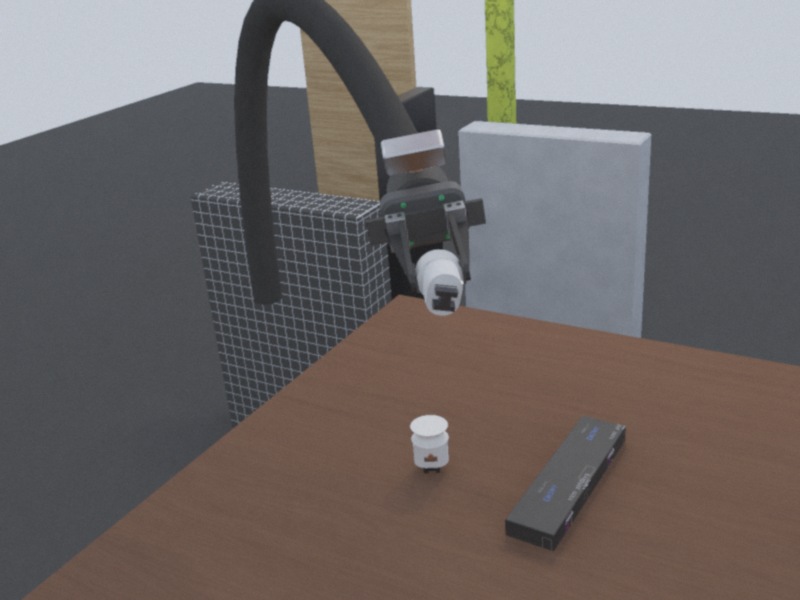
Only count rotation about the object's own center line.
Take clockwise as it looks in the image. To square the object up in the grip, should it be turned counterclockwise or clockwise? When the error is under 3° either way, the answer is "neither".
counterclockwise
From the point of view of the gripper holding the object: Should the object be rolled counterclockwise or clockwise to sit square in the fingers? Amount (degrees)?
18° clockwise
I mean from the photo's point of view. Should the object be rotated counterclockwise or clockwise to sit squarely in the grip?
counterclockwise
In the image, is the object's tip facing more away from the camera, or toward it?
toward
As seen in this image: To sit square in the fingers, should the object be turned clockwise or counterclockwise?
counterclockwise
